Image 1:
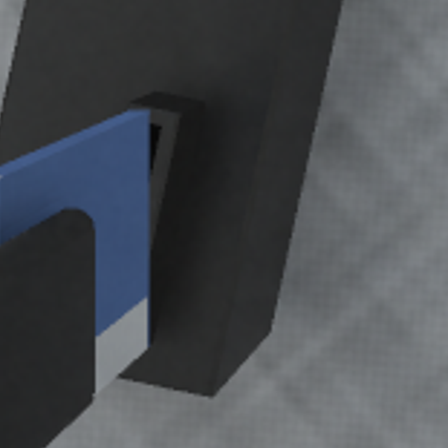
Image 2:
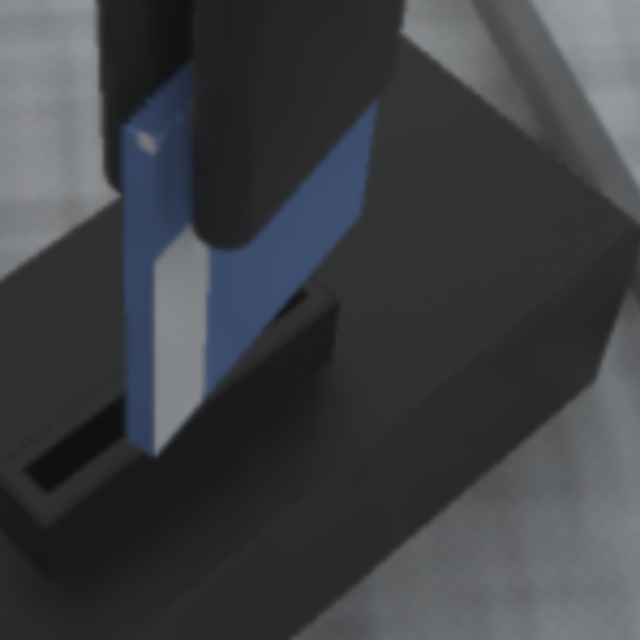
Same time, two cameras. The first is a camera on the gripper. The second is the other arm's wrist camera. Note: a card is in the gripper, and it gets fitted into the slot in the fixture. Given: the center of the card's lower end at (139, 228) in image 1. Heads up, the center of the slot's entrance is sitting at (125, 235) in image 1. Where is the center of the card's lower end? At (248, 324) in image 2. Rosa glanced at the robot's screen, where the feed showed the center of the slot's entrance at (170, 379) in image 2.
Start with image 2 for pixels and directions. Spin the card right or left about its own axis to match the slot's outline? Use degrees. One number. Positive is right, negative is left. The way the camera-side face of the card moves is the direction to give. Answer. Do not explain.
-12
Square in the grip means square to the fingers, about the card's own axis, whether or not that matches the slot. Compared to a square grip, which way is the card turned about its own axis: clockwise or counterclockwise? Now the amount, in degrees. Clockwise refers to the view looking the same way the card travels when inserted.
0°
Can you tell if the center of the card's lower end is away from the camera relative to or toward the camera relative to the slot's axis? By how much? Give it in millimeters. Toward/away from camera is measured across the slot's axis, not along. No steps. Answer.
toward, 0.2 mm
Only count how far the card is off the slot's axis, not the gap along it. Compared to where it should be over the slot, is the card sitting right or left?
right
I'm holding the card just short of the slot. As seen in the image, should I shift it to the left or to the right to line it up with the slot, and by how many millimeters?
To the left, 5.2 mm
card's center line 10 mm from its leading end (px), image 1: (98, 255)
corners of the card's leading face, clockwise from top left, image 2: (335, 201), (360, 216), (154, 459), (127, 442)
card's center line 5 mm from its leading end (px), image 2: (252, 282)
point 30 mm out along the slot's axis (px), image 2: (174, 103)
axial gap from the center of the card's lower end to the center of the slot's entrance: 7.7 mm
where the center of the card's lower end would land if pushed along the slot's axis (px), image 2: (244, 385)
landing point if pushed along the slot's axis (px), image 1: (166, 210)
